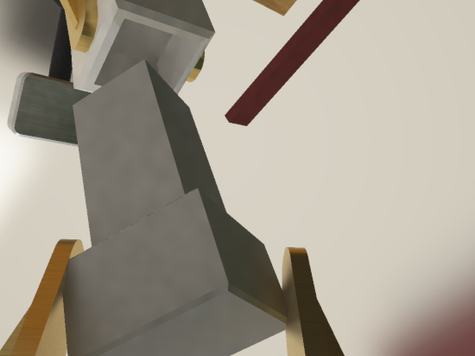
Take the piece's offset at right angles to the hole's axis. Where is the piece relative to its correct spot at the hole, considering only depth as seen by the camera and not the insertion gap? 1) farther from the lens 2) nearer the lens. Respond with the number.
1

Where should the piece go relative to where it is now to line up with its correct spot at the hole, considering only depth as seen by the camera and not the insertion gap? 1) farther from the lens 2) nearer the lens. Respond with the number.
2

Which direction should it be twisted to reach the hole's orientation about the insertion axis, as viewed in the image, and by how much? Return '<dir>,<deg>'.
counterclockwise,32

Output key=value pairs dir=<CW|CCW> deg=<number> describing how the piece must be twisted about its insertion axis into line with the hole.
dir=CCW deg=32

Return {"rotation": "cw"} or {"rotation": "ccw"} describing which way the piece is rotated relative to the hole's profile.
{"rotation": "cw"}

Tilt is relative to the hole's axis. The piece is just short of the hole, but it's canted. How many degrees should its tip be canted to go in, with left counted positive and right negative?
-2°

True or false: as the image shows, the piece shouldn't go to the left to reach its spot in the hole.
True

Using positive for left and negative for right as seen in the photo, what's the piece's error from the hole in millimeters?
+7.5 mm

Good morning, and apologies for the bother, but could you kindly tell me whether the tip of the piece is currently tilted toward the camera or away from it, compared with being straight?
Toward

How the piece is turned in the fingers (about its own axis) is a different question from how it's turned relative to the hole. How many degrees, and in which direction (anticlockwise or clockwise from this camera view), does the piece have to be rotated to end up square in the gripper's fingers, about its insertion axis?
30°, clockwise

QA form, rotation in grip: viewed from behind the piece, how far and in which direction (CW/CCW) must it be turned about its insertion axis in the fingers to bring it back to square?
30° CW
